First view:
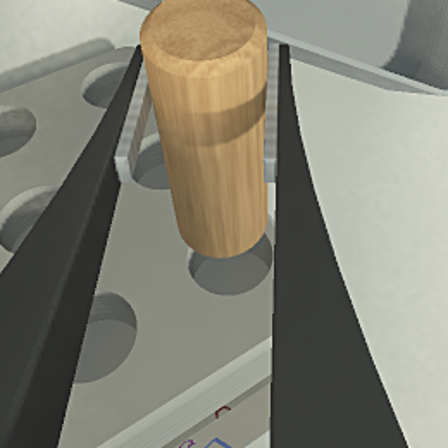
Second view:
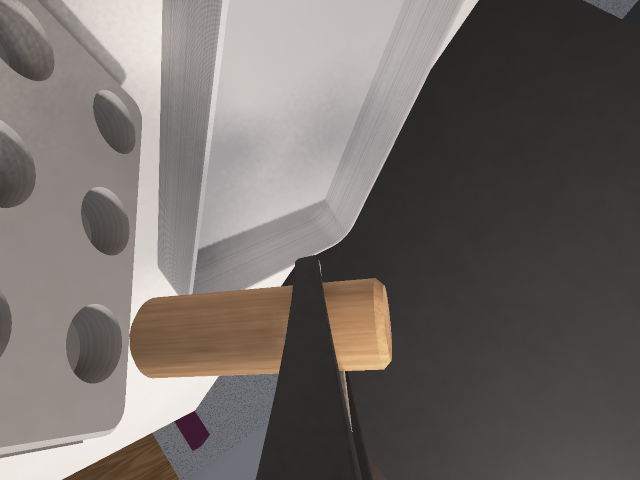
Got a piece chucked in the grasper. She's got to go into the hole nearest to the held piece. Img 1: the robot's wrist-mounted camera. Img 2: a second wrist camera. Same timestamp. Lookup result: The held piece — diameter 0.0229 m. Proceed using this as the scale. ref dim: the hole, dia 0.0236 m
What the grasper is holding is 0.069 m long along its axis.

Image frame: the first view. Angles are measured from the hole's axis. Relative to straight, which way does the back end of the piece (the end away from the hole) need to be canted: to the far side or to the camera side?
Far side
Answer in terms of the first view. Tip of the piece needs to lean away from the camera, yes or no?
No
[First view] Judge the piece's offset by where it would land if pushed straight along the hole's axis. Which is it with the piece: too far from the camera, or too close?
Too close to the camera, 1.6 mm.
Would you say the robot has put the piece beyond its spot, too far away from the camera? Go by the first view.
No
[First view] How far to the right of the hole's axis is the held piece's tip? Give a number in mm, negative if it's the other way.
-1.0
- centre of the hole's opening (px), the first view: (230, 255)
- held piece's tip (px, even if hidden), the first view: (223, 219)
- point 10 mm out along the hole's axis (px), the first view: (228, 234)
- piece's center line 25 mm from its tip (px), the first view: (217, 162)
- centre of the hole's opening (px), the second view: (96, 342)
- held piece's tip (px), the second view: (151, 337)
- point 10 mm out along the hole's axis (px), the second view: (126, 338)
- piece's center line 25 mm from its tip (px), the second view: (230, 332)
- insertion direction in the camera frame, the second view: [-0.97, 0.17, 0.15]
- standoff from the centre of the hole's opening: 19.4 mm
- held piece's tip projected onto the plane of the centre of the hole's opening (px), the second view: (92, 345)
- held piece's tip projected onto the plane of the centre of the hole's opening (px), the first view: (226, 261)
